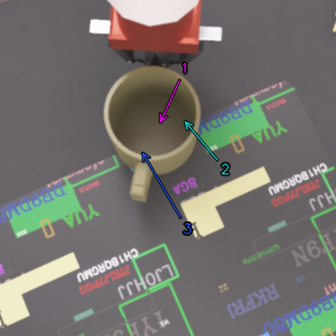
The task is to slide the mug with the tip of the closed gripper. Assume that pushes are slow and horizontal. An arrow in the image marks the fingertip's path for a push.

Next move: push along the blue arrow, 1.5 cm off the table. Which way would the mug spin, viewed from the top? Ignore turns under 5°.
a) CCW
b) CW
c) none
b

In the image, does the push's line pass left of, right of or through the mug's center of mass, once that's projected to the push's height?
Left of it

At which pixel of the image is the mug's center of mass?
(152, 131)

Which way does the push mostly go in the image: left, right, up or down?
up

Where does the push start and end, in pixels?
From (180, 217) to (142, 153)
